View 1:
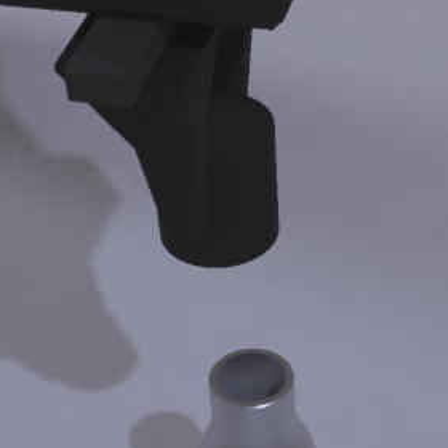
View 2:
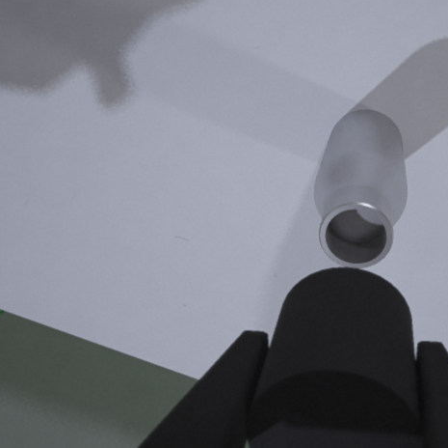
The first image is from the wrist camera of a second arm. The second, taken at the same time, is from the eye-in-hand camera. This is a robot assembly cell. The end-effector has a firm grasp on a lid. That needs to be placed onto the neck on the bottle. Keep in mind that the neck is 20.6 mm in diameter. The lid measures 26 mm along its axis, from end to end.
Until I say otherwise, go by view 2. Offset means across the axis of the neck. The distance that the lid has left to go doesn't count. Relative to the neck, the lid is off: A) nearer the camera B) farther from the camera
A
